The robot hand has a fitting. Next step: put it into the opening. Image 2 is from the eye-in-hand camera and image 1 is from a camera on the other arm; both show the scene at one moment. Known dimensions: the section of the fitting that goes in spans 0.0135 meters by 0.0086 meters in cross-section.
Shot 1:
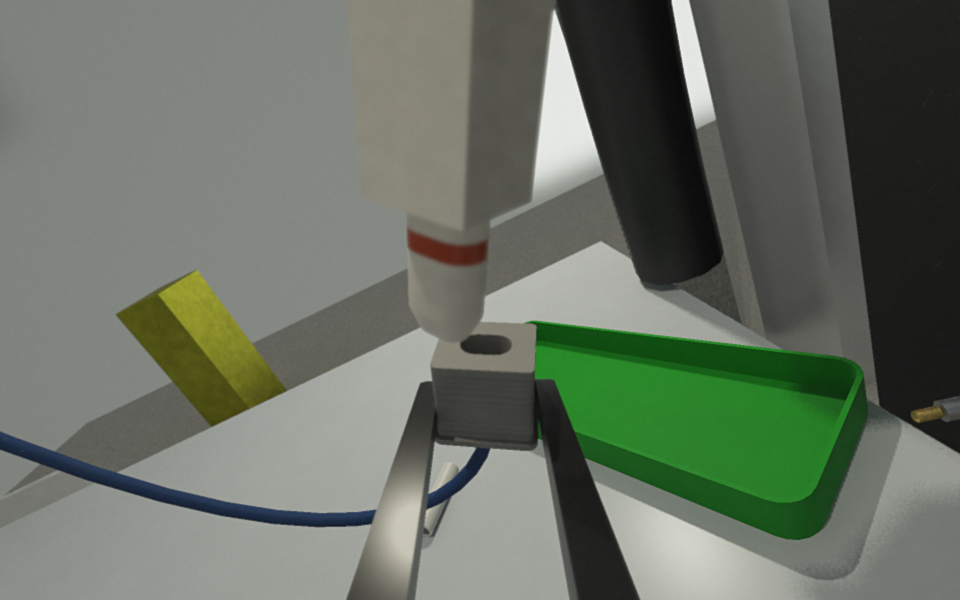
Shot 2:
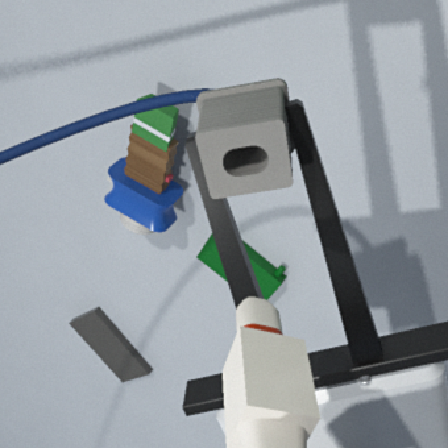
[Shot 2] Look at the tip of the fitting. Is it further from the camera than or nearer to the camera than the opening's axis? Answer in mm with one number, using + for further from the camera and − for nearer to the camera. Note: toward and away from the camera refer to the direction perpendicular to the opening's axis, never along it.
32.1

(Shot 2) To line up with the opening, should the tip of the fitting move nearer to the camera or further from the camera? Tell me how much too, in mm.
Nearer, 32.1 mm
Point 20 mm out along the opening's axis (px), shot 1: [483, 277]
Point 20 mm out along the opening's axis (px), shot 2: [243, 197]
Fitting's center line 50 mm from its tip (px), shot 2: [272, 428]
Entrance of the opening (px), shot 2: [245, 161]
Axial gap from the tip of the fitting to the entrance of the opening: 27.3 mm
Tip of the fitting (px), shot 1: [445, 328]
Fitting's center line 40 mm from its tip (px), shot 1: [451, 68]

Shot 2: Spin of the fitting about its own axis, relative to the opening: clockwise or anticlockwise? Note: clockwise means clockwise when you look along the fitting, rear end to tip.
Clockwise
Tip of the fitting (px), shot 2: [256, 305]
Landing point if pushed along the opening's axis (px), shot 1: [455, 439]

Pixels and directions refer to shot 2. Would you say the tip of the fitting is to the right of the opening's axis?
Yes

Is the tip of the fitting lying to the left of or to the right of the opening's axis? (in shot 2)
Right
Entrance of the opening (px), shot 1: [485, 344]

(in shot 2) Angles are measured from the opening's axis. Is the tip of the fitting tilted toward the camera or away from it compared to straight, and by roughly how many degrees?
Away from the camera, 3.0°

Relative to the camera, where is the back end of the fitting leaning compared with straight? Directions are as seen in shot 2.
Toward the camera
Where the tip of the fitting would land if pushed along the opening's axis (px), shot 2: [257, 253]

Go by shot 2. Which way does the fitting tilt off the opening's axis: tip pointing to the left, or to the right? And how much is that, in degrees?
Left, 4.8 deg

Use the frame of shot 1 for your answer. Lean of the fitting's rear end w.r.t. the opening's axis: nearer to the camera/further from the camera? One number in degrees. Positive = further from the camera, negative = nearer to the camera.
0.9
